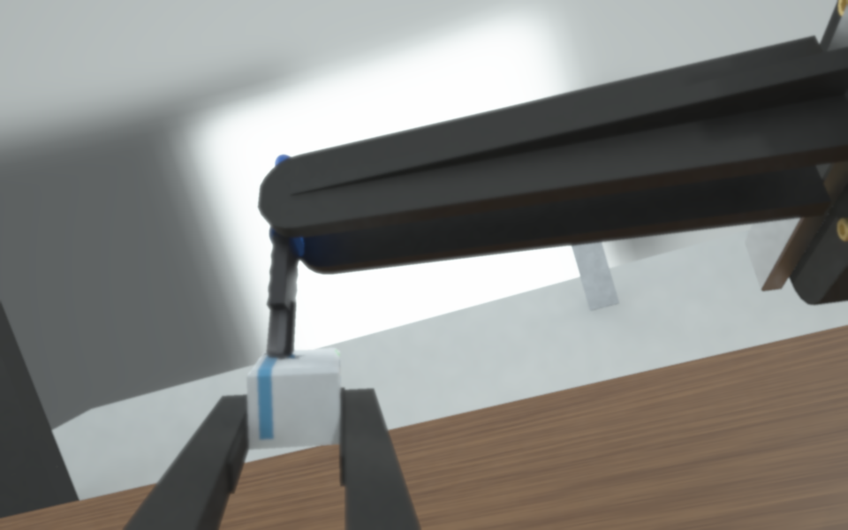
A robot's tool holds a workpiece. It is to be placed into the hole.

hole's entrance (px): (289, 356)
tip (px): (278, 356)
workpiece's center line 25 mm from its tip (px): (285, 254)
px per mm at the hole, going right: 4.6
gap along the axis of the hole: 1.4 mm
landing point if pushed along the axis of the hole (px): (278, 362)
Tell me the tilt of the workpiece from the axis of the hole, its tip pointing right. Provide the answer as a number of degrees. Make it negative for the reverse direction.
-5
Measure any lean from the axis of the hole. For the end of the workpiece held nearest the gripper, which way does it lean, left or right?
right
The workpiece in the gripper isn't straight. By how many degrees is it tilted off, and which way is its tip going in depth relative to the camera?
32°, tip toward the camera
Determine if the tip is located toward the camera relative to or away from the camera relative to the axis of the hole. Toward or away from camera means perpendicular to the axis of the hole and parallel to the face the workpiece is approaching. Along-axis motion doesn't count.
toward
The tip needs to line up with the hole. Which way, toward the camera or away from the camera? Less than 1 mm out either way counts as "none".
away
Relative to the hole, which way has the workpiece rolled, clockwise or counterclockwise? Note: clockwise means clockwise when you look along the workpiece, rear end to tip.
clockwise
